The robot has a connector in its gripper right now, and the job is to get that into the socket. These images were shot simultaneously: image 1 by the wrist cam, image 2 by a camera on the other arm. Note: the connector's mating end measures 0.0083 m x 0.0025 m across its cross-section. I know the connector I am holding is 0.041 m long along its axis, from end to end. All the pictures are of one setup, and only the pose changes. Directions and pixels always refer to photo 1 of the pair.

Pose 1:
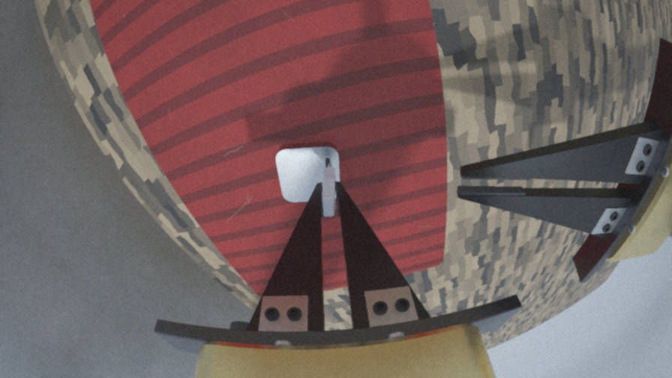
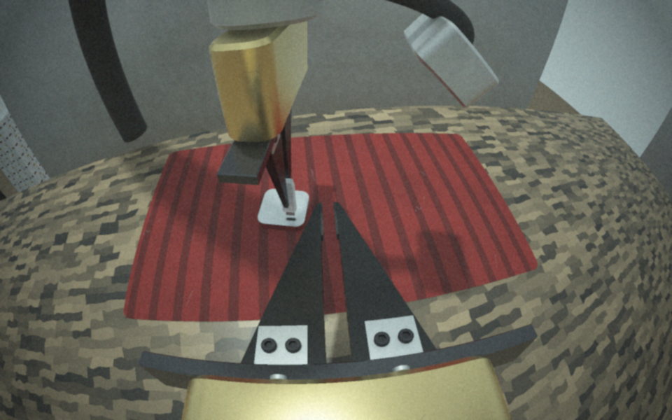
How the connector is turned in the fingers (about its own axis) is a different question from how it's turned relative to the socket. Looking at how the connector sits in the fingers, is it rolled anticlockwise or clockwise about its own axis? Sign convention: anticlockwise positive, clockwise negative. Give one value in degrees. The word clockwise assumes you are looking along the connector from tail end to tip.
0.0
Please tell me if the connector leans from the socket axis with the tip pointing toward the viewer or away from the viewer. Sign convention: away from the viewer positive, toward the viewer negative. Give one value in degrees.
-0.3

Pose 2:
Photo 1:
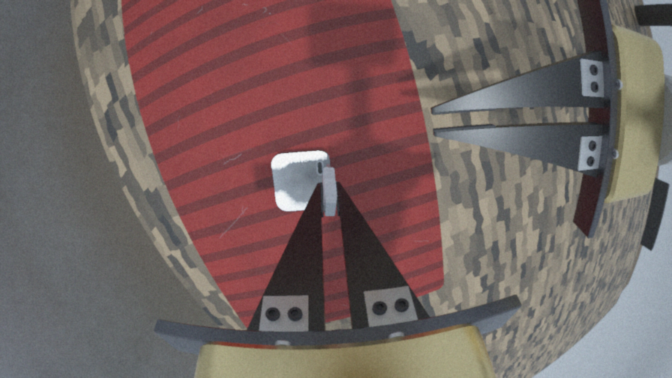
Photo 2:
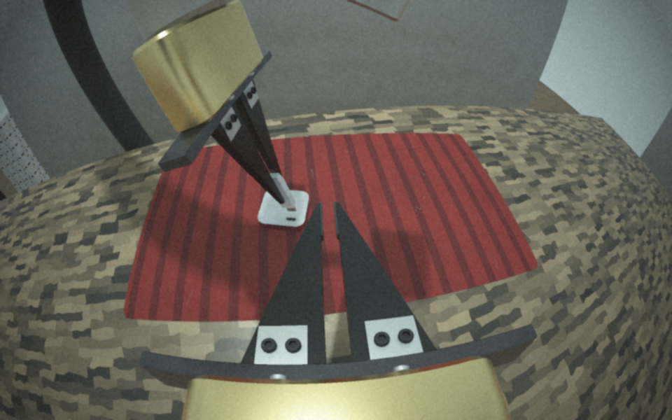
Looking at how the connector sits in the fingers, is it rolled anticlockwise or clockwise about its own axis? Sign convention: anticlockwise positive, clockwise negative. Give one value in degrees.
-7.6
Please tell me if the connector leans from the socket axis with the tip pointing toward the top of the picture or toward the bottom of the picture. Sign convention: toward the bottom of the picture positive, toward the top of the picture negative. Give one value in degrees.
-16.7

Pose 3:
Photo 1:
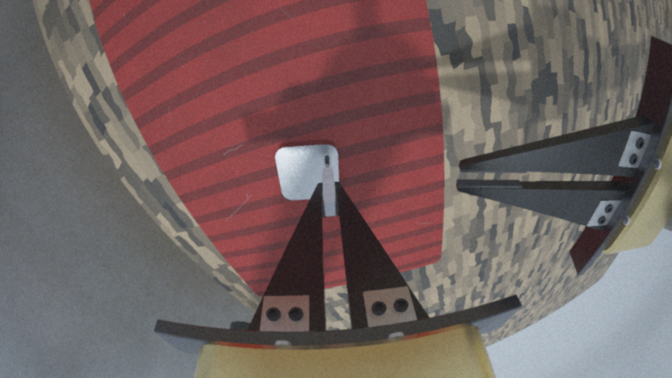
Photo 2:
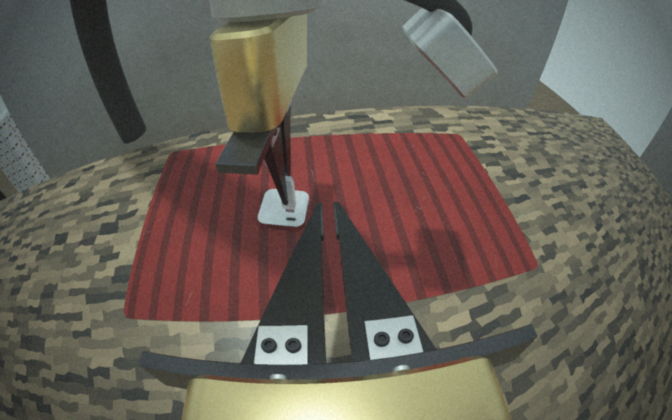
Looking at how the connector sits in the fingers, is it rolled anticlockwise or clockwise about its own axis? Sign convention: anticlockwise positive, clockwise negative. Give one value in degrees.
0.0
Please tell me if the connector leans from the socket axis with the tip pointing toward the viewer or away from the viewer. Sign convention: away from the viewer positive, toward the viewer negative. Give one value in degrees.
0.0

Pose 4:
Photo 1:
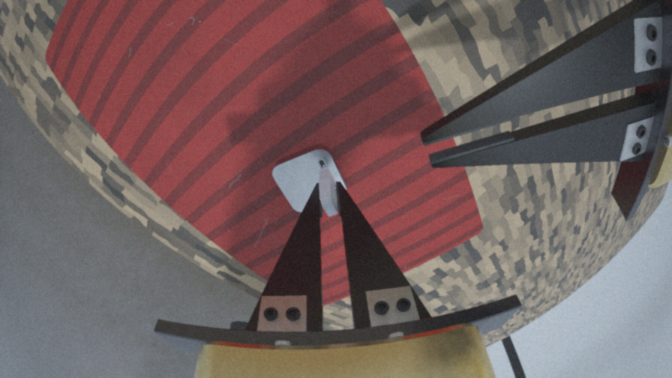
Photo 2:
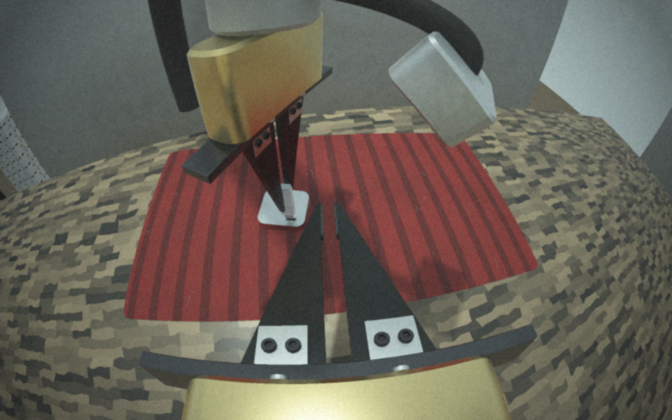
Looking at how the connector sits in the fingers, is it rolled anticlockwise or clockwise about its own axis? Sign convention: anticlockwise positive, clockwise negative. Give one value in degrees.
21.6
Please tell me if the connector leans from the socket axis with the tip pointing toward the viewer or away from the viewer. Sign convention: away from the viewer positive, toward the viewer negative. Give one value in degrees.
0.4

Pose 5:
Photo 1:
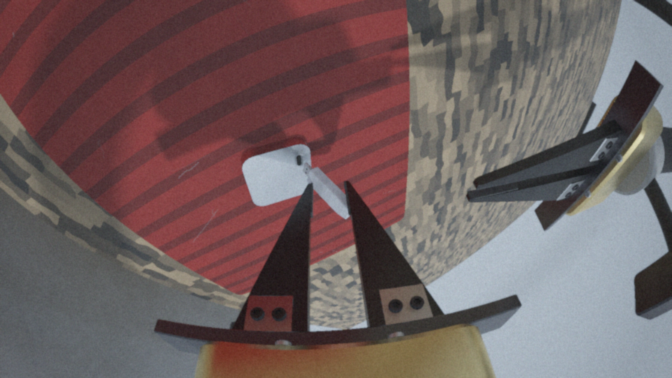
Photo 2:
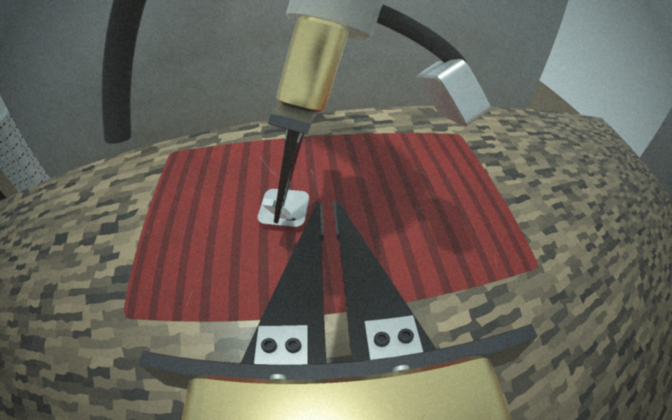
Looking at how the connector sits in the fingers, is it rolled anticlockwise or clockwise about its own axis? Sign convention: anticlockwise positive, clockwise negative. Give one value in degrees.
-19.4
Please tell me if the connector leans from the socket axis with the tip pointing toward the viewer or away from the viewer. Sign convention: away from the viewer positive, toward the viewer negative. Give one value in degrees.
-18.8
